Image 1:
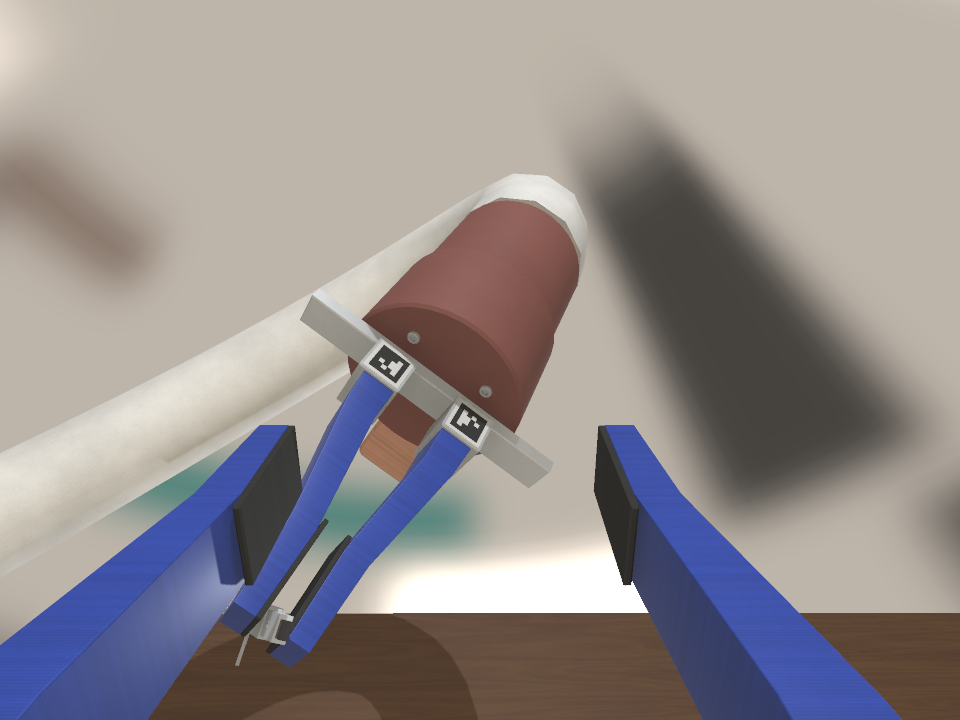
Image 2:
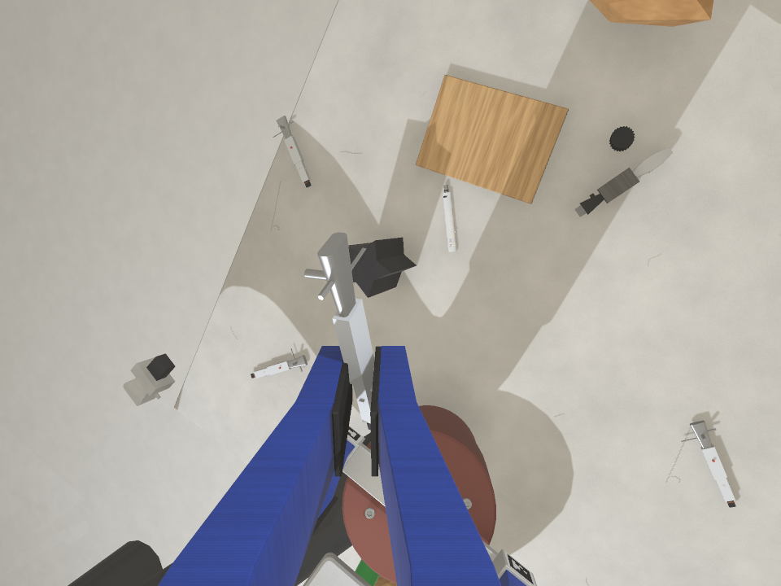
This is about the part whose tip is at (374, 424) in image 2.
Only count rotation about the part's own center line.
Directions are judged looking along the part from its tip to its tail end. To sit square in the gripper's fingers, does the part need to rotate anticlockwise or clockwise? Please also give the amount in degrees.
clockwise, 19°
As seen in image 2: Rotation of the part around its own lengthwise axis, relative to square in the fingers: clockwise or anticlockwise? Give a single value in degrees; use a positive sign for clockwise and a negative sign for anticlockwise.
19
